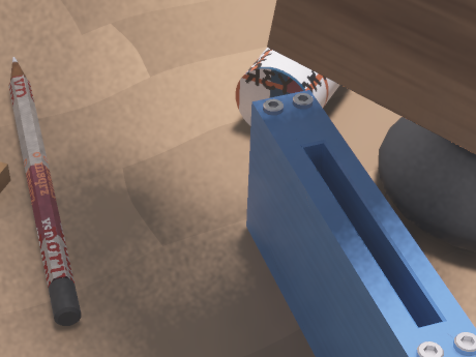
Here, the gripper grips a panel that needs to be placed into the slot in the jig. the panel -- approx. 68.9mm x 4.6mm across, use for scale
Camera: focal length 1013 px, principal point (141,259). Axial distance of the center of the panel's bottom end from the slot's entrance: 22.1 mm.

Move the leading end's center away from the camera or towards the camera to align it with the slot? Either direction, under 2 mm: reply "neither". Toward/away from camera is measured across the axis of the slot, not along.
towards

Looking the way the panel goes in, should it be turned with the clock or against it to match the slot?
With it

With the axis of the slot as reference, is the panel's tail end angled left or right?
right

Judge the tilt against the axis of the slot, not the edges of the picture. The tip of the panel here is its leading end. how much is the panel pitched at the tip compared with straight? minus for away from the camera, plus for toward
+11°

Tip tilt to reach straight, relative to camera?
11° away from the camera.

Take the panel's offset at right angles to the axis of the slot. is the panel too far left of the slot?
yes

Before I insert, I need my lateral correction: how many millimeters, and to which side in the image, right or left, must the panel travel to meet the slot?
3.8 mm, right
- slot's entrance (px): (366,224)
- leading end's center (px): (371,96)
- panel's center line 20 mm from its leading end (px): (391,24)
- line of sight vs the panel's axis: 66°
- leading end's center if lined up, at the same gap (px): (377,158)
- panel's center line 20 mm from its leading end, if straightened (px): (380,29)
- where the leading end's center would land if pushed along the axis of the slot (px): (361,162)
